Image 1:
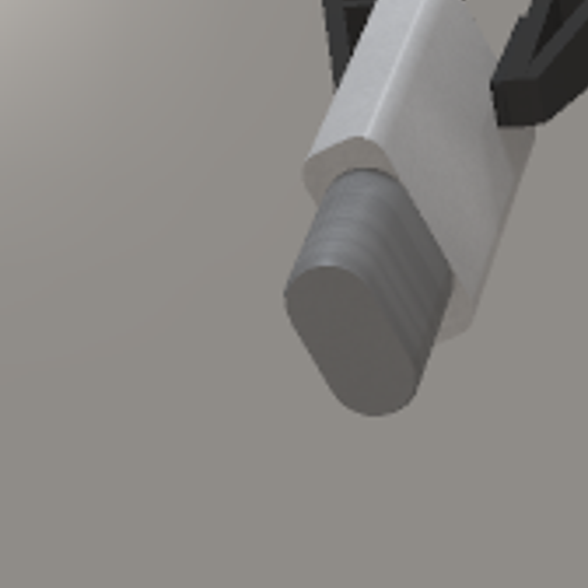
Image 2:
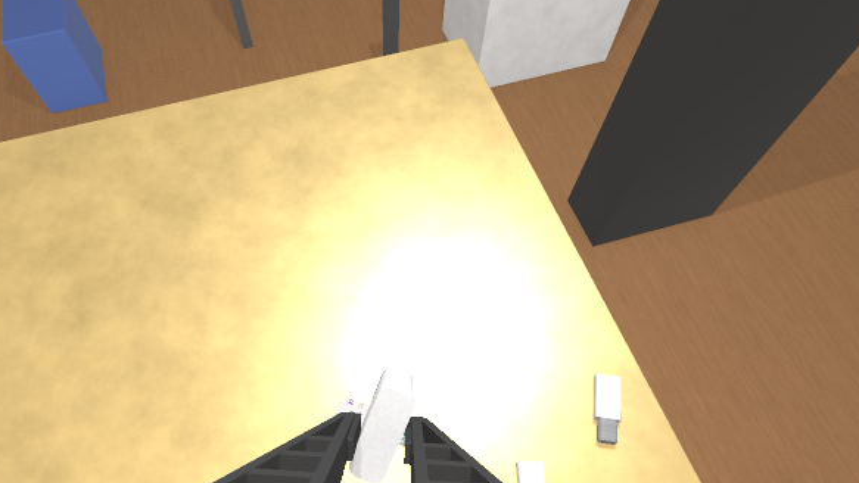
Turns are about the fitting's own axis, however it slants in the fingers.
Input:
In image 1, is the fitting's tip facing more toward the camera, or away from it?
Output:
Toward

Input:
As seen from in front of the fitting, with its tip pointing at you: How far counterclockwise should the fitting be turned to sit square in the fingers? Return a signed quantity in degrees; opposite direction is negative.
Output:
-20
